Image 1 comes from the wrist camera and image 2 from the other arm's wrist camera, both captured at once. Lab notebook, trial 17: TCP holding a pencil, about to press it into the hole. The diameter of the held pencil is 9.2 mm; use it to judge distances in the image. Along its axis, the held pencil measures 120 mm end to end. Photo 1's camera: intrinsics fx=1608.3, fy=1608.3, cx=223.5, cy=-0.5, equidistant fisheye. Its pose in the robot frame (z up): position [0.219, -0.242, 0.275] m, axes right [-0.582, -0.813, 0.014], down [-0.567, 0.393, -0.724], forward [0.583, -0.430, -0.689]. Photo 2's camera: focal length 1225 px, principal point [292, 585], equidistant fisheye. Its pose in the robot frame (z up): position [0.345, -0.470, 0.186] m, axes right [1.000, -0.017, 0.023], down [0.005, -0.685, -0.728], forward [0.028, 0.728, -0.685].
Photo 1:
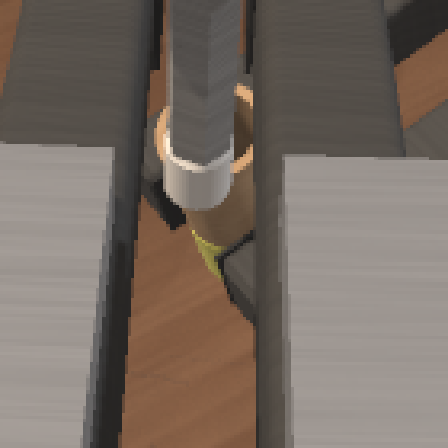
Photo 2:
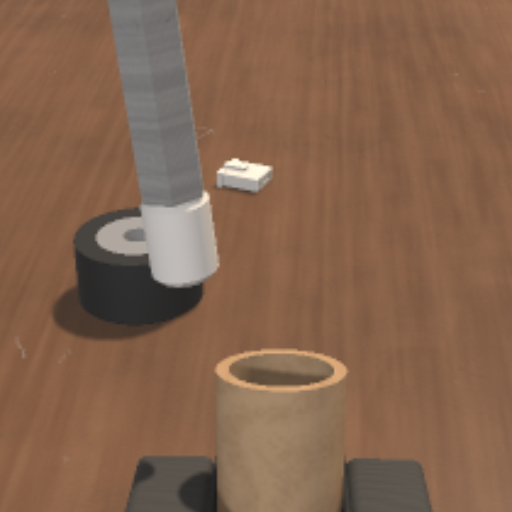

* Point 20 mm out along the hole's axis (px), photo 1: [182, 51]
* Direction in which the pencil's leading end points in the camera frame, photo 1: [-0.03, 0.62, 0.78]
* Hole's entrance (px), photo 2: [281, 369]
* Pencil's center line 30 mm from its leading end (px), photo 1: [202, 56]
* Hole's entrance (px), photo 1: [211, 129]

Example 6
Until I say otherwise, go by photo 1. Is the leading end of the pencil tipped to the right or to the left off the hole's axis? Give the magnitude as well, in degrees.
Left, 13 deg
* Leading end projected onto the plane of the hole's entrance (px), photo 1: [212, 222]

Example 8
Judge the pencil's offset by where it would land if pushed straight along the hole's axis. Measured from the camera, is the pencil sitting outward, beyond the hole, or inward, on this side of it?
Inward

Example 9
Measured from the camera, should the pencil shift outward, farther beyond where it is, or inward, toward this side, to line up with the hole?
Outward
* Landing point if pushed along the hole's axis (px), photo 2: [187, 347]
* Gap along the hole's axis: 10 mm
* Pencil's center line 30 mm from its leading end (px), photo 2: [152, 64]
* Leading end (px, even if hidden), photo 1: [197, 185]
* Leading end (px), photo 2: [186, 275]
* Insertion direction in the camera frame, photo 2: [-0.02, 0.88, 0.48]
